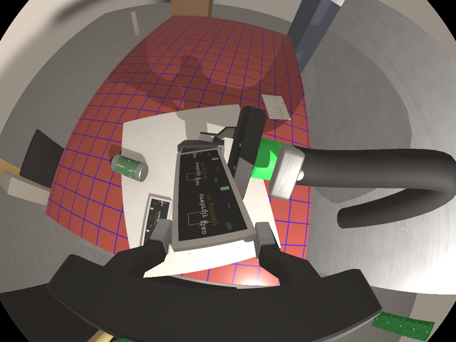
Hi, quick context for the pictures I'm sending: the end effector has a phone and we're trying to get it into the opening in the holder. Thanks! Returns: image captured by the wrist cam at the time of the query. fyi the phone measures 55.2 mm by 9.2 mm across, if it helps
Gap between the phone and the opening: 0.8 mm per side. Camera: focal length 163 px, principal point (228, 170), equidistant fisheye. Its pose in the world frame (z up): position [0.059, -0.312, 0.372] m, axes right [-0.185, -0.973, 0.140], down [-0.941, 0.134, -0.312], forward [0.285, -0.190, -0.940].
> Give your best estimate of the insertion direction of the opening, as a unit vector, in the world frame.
[0.61, -0.23, -0.76]
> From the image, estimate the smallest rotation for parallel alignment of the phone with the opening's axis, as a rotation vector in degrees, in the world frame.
[-8, 12, -10]
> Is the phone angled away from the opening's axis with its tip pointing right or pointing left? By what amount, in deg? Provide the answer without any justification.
left, 13°
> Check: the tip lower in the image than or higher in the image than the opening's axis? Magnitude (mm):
0 mm
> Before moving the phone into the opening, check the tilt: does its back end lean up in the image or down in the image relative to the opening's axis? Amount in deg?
down, 11°
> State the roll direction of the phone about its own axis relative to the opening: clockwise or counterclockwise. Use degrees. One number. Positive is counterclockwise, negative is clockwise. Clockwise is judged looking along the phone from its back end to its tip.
4
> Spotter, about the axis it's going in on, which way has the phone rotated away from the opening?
Counterclockwise
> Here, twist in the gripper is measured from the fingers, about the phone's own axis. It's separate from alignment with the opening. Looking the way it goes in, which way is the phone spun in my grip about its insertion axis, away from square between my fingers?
Counterclockwise
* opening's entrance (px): (200, 151)
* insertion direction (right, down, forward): [0.00, -0.37, 0.93]
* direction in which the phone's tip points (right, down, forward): [-0.22, -0.53, 0.82]
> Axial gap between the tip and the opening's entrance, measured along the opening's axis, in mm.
Unclear at this size: about 0 to 14 mm. A closer look would settle it.
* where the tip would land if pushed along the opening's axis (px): (200, 151)
